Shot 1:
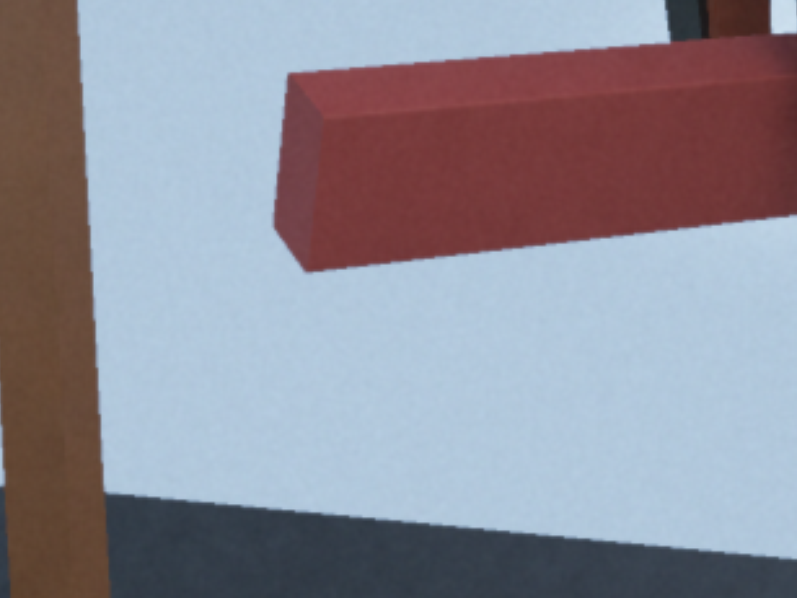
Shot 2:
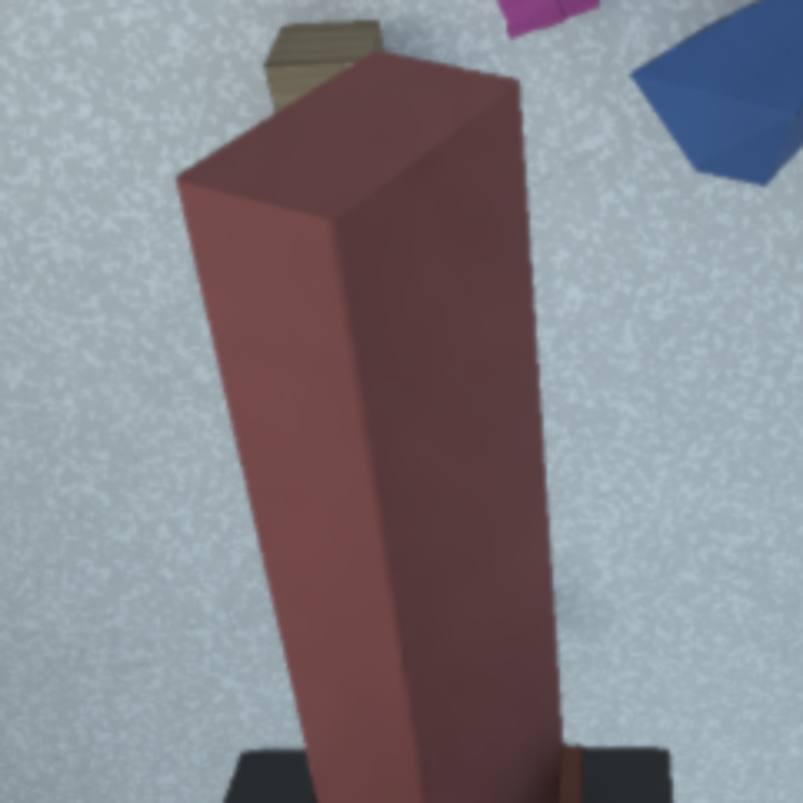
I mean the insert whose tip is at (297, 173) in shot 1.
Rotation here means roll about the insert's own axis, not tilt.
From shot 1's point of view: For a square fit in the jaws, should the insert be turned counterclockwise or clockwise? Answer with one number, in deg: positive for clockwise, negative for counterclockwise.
-26
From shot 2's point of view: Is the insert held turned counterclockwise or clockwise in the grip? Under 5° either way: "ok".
Clockwise
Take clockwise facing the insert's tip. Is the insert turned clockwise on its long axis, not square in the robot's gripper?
Yes
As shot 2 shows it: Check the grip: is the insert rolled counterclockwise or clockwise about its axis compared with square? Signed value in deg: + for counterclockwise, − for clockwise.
-26
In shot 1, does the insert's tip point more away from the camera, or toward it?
Toward
